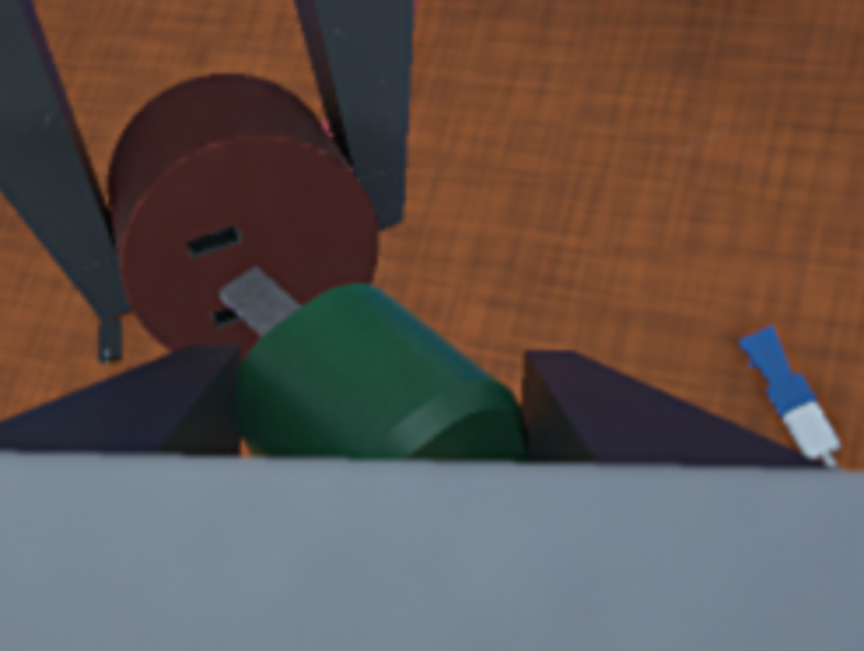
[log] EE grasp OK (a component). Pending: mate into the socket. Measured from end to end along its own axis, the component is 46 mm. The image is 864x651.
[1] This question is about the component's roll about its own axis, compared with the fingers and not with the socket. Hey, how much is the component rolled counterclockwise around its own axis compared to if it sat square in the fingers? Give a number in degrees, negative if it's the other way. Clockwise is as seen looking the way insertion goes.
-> +18
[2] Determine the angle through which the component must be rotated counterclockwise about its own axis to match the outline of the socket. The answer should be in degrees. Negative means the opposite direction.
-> -7
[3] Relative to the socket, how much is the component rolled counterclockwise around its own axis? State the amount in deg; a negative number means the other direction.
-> +7
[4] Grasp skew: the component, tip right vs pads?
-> no
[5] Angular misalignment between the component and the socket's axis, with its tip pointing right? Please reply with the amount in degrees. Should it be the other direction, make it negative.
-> -18
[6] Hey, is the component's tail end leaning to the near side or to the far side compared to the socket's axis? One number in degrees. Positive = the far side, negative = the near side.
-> +8
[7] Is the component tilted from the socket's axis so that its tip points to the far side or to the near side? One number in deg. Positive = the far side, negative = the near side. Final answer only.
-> -8
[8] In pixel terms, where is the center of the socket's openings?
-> (226,278)
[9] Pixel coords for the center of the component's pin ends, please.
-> (252,313)
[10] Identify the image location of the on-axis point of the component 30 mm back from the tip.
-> (372,426)
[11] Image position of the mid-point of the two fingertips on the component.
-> (380,401)
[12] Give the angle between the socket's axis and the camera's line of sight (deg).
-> 29 degrees
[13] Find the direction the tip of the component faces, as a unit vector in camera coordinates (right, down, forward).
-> [-0.54, -0.45, 0.71]
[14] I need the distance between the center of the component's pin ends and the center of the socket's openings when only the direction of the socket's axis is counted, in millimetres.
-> 11 mm
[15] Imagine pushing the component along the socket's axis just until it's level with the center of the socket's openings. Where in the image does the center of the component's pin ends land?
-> (238,276)
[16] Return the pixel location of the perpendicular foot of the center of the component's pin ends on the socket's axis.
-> (238,315)
